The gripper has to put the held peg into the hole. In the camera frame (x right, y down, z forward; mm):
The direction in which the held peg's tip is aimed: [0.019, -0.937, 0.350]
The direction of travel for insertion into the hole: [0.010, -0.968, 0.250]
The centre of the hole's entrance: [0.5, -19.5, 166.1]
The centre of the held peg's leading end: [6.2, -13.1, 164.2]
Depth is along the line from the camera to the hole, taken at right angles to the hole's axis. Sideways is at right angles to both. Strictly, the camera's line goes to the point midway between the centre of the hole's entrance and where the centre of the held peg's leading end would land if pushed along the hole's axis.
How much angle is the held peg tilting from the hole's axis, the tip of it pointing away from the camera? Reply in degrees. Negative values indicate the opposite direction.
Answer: +6
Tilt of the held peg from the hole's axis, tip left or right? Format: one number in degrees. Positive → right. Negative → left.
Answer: 0
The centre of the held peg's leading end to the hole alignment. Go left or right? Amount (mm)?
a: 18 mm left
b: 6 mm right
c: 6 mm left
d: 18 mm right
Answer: c
